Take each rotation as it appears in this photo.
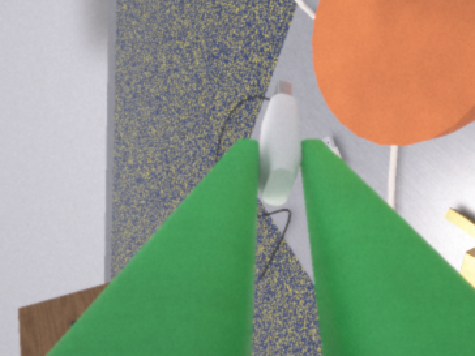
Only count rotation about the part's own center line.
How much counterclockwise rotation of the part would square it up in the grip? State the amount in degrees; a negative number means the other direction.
+17
